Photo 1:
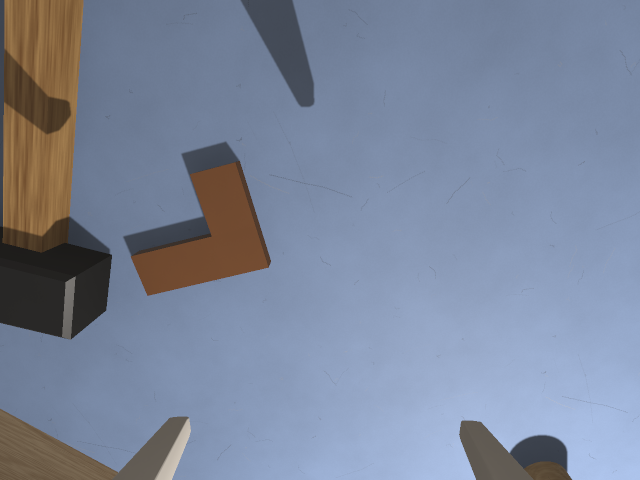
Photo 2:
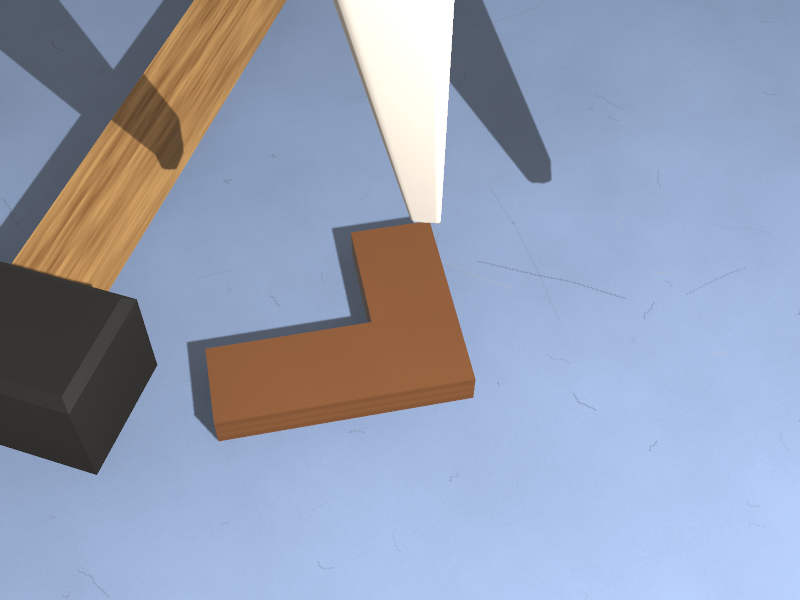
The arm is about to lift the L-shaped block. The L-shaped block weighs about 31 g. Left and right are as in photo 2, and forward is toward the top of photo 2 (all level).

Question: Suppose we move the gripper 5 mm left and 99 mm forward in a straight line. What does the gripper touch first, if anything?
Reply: Nothing
